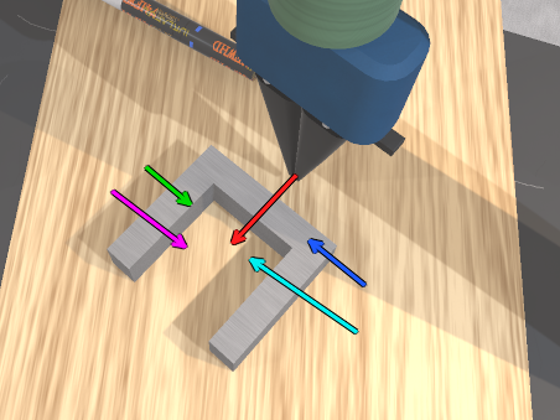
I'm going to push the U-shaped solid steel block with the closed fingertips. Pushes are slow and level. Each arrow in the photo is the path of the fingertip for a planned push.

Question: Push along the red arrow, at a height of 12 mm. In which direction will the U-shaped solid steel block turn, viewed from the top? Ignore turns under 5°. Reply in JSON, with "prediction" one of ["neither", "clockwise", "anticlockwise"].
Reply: {"prediction": "neither"}
